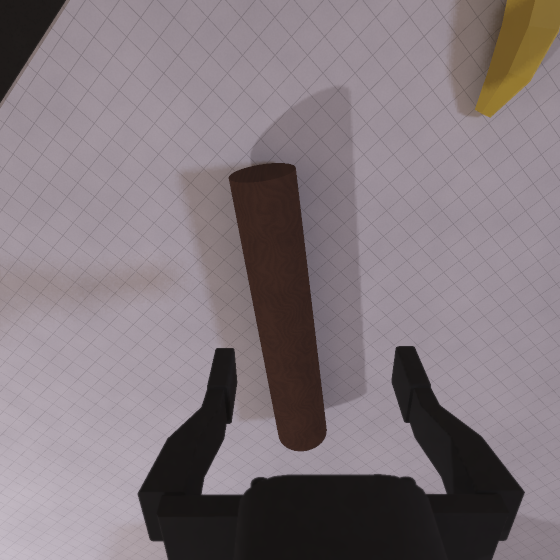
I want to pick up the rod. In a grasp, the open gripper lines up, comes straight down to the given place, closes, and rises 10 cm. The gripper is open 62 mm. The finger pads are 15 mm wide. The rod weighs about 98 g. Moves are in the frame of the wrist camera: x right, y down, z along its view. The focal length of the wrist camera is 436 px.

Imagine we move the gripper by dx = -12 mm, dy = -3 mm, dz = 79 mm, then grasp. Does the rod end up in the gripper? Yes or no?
No

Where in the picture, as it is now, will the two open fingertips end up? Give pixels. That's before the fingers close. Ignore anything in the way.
(229, 333) and (336, 332)

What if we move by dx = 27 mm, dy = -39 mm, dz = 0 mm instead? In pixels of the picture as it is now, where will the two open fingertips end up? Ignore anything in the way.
(305, 268) and (462, 266)

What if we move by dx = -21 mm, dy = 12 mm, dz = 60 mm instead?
(207, 365) and (323, 364)

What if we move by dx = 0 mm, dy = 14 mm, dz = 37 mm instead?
(243, 379) and (373, 378)

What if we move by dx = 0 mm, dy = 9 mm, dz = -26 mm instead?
(228, 407) and (413, 406)

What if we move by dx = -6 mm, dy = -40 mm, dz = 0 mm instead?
(220, 265) and (377, 262)

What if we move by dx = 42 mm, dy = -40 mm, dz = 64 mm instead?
(325, 269) and (440, 268)

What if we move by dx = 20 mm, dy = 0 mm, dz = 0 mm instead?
(285, 365) and (443, 364)

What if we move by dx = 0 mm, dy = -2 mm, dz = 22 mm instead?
(241, 352) and (381, 350)
